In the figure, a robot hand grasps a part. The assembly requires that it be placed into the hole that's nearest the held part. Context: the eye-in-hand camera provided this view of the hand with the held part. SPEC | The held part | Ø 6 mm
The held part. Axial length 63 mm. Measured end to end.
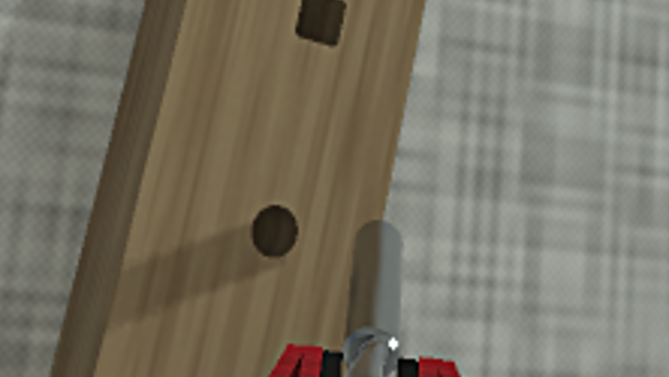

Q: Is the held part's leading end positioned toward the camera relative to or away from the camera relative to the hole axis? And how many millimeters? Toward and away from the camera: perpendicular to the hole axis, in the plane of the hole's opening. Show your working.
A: Leading end at (378, 241), hole at (274, 231)
Gap along the axis ≈ 9.9 mm
Pushed straight in, it lands at (343, 235)
Its miss has a component of 68.7 px away from the camera
Scale that way ≈ 7.17 px/mm
Offset = 68.7 / 7.17 = 9.6 mm
=> away, 9.6 mm
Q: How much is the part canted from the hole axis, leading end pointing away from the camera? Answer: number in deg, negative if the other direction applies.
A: 26
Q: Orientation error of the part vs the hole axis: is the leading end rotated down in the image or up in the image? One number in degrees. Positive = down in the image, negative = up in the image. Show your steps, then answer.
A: Leading end at (378, 241)
30 mm back along its center line: (369, 366)
If it were straight, that would be at (511, 262)
The difference has a component of 125.7 px down in the image
At about 10.3 px/mm, that's 125.7 / 10.3 = 12.2 mm
Its rear end leans asin(12.2 / 30) = 24° that way, so its leading end points up in the image
=> -24
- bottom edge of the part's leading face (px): (376, 259)
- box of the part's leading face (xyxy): [359, 222, 398, 259]
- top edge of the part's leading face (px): (381, 223)
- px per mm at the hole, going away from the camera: 7.3
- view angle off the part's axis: 24°
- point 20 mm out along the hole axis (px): (343, 243)
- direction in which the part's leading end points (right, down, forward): [0.09, -0.13, 0.99]
